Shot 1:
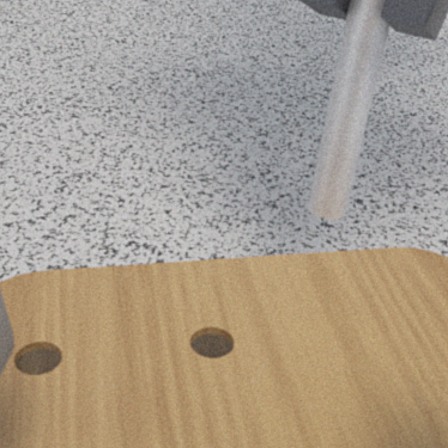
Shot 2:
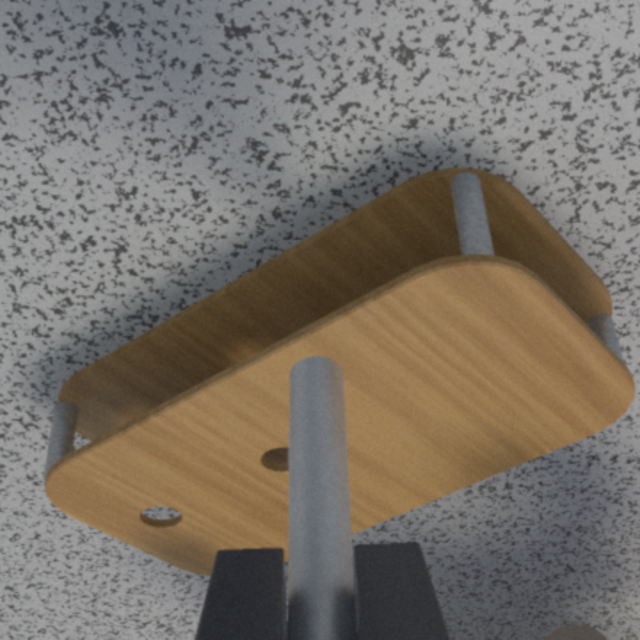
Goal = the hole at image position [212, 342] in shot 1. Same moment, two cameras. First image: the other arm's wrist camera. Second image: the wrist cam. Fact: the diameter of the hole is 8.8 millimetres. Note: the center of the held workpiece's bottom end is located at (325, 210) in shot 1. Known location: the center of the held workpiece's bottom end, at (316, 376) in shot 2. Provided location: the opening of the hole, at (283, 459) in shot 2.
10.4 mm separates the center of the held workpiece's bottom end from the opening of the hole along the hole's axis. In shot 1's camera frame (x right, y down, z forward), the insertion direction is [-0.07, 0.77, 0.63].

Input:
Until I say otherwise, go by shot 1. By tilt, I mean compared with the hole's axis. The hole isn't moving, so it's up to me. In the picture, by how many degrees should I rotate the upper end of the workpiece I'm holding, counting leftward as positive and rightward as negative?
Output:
3°
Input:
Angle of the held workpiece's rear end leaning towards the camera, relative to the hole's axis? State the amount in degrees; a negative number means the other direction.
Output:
-9
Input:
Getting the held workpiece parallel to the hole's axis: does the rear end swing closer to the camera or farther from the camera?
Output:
closer
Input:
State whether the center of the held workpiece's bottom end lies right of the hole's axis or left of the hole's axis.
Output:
right
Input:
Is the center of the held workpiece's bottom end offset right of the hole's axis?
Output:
yes
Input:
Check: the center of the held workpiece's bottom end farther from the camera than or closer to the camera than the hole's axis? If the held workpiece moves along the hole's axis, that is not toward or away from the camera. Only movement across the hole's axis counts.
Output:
farther
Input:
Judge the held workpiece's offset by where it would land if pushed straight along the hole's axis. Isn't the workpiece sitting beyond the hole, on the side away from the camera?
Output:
Yes
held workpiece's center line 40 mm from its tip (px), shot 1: (367, 26)
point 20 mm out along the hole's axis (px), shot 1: (218, 261)
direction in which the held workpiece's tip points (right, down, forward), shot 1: [-0.14, 0.86, 0.50]
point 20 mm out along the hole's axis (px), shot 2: (284, 555)
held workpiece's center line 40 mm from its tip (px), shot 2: (321, 593)
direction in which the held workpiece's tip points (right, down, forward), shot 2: [-0.03, -0.63, 0.77]
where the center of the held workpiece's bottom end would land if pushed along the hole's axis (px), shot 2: (314, 324)
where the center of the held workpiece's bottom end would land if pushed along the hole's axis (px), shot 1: (318, 247)
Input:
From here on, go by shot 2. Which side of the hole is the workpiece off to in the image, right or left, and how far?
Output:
Right, 6 mm
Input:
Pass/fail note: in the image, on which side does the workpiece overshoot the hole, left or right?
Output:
Right
